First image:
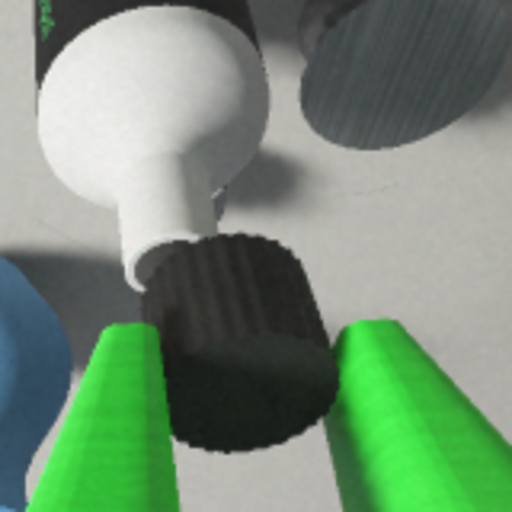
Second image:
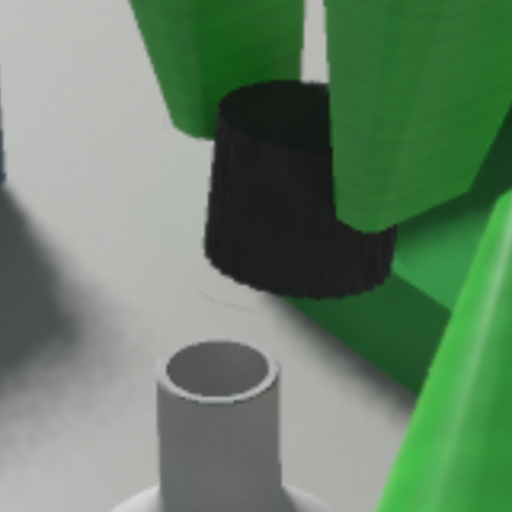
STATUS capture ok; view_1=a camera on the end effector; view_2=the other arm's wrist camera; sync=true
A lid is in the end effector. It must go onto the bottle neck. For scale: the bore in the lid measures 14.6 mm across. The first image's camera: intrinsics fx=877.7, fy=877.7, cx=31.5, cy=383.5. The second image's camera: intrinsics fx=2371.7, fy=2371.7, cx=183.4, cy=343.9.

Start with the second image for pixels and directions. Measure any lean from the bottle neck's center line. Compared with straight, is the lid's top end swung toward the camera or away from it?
The top end is swung away from the camera.
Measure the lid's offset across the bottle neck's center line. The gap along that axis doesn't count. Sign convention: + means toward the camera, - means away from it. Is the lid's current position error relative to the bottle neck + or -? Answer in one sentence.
The error is -.
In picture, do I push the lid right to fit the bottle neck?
No
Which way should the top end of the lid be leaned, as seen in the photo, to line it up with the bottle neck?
Left
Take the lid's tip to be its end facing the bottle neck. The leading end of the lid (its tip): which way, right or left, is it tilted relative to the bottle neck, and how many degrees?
Left, 7°
